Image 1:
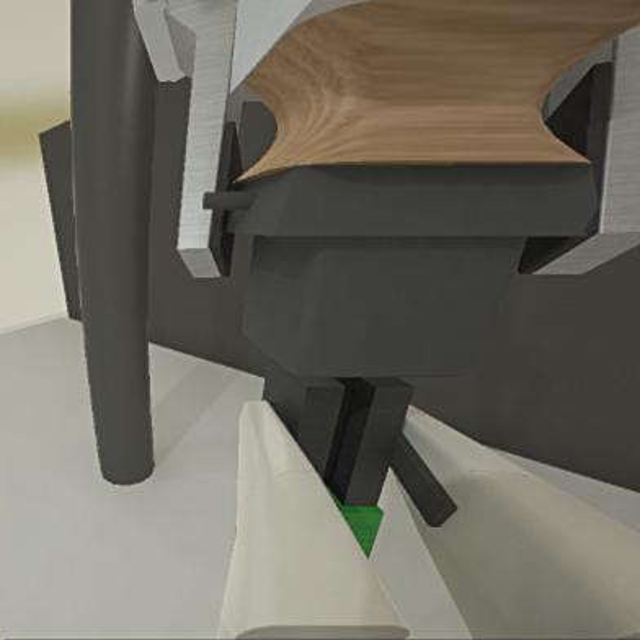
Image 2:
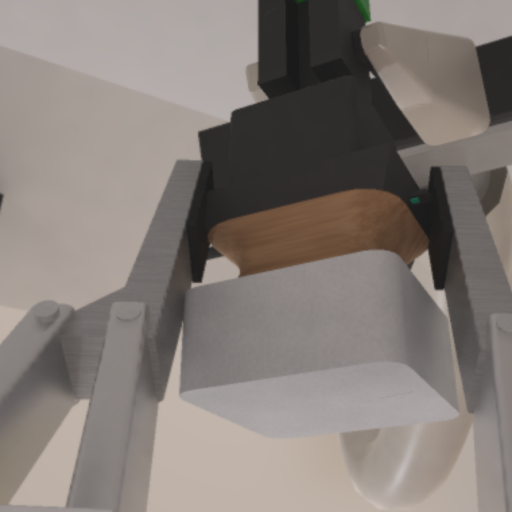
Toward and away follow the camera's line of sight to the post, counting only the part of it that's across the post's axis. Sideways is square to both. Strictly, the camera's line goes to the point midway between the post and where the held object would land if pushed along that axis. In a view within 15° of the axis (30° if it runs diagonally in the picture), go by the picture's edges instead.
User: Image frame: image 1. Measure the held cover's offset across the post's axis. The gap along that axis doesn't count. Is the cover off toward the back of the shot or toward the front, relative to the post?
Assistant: Toward the front
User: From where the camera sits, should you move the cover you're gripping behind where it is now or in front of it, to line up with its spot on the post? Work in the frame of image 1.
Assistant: Behind
